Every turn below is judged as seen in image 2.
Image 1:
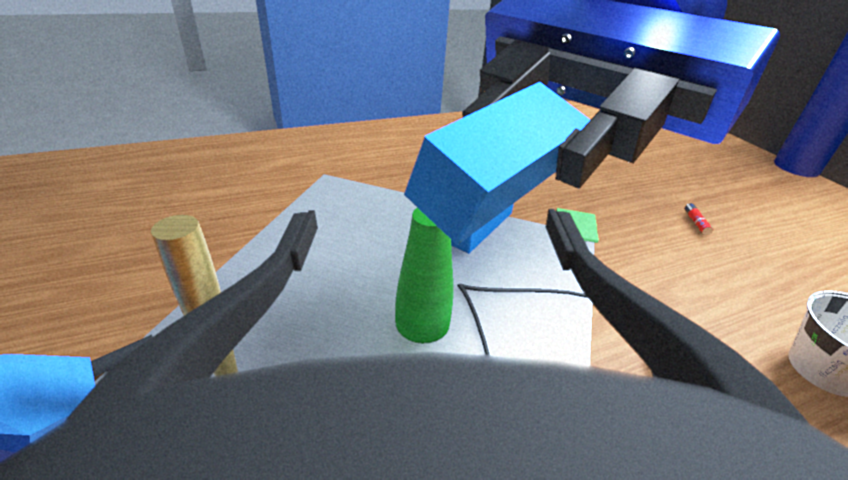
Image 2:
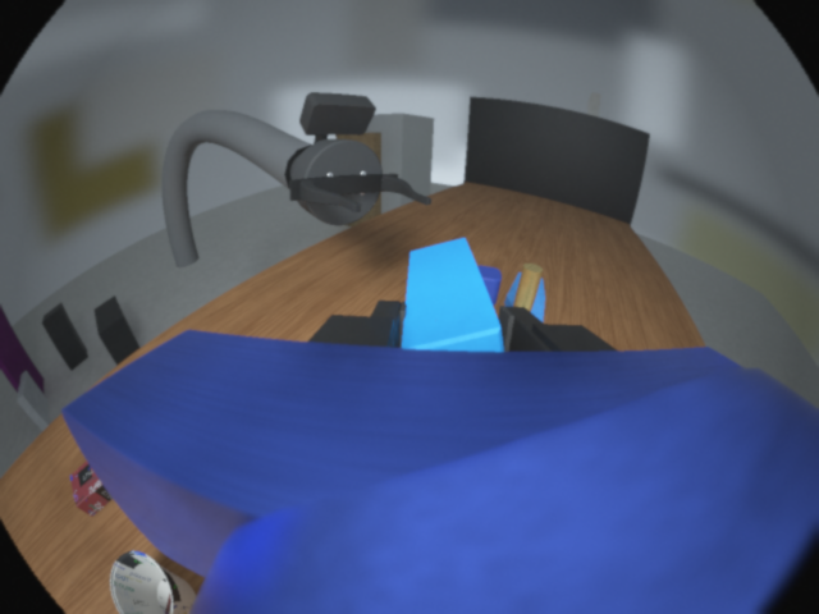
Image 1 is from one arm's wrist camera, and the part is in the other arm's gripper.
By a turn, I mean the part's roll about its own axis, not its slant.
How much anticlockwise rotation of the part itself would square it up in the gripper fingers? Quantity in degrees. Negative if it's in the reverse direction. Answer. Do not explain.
-19.1

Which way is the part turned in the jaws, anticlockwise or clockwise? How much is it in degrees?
19.1° anticlockwise
